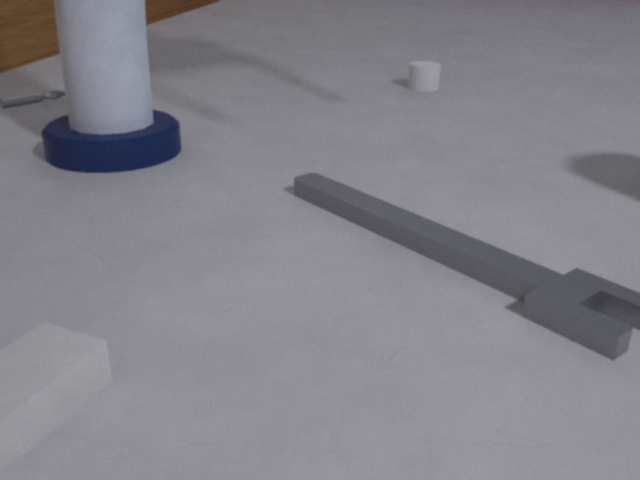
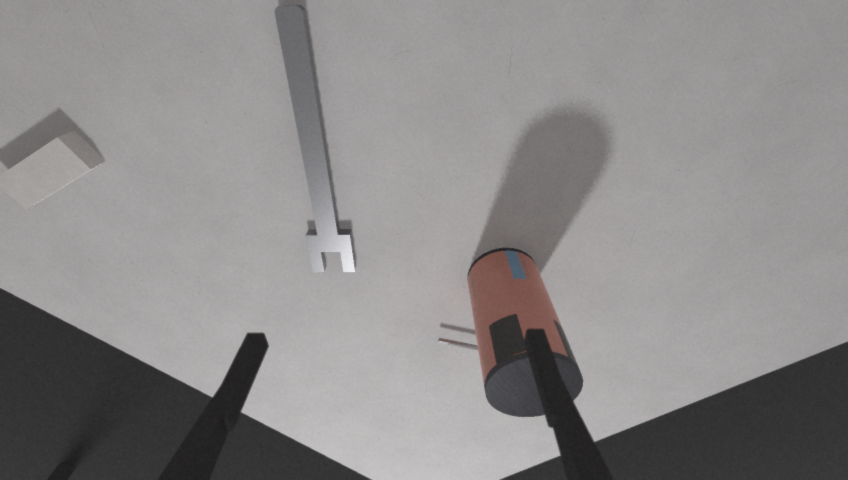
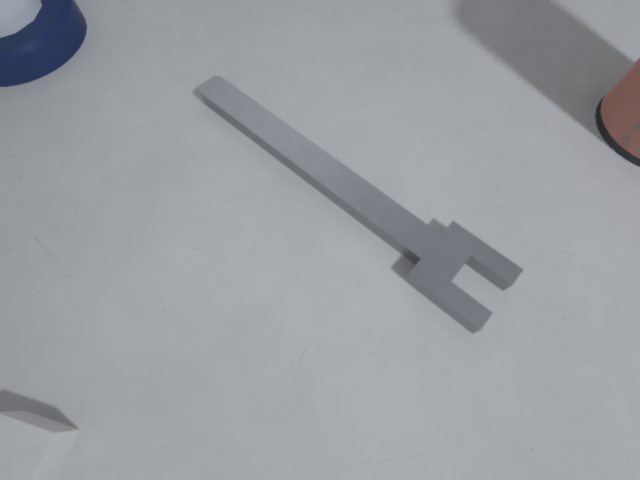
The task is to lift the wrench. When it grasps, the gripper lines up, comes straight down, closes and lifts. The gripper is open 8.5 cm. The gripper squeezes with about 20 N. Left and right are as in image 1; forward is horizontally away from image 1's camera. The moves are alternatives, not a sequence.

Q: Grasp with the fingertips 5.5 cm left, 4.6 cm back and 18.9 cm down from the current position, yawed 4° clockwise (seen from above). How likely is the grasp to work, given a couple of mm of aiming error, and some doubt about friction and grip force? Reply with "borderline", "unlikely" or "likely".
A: likely

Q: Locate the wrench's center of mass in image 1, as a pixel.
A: (450, 247)

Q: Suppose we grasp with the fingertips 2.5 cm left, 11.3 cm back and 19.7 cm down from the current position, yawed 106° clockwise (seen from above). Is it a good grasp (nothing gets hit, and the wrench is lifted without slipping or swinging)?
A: No

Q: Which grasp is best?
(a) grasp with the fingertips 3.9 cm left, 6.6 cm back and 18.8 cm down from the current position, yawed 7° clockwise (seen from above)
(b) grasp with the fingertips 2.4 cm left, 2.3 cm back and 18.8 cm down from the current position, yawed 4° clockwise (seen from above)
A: (a)

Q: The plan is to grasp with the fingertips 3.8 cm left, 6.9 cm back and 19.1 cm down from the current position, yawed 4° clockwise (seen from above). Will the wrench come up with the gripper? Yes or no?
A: Yes

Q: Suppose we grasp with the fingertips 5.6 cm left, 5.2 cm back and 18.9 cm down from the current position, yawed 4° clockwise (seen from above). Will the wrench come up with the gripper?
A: Yes

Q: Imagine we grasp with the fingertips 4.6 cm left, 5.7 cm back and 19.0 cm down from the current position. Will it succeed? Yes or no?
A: Yes
